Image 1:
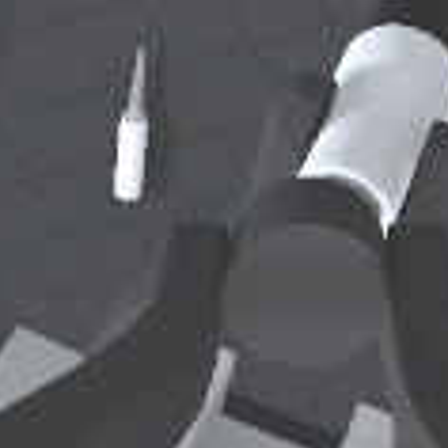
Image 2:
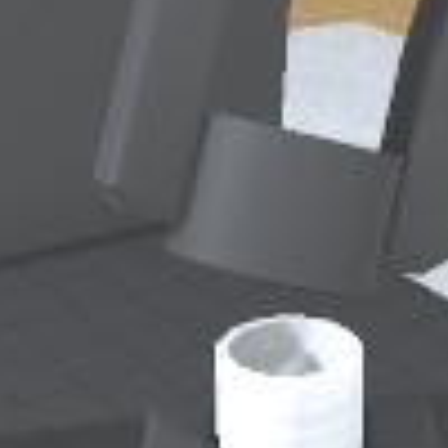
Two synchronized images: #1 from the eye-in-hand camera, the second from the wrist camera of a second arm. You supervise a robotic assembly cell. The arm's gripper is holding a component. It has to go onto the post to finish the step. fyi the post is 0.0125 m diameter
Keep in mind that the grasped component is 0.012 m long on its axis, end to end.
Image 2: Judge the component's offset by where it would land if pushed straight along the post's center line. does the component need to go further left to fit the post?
no
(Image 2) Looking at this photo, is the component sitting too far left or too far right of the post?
It's sitting too far left.
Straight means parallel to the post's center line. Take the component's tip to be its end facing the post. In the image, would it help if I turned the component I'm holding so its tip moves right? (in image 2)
Yes
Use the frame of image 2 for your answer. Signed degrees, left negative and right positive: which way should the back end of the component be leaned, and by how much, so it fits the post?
-14°
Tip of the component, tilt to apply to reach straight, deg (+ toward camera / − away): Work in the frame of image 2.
-19°
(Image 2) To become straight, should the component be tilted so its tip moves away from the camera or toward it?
It should be tilted so its tip moves away from the camera.
